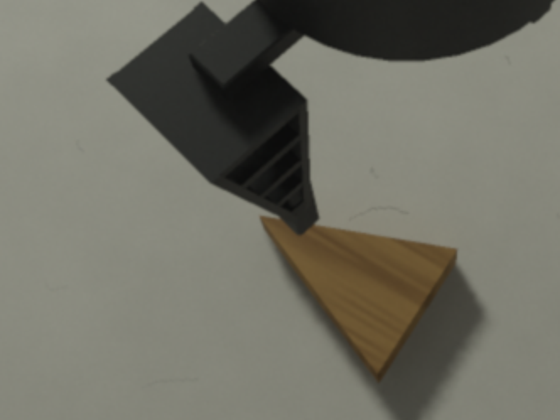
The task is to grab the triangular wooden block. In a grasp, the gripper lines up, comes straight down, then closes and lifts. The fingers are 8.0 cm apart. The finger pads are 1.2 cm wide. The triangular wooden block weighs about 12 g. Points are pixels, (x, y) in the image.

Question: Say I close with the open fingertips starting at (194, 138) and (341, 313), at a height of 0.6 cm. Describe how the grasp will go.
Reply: A finger hits the triangular wooden block on the way in.
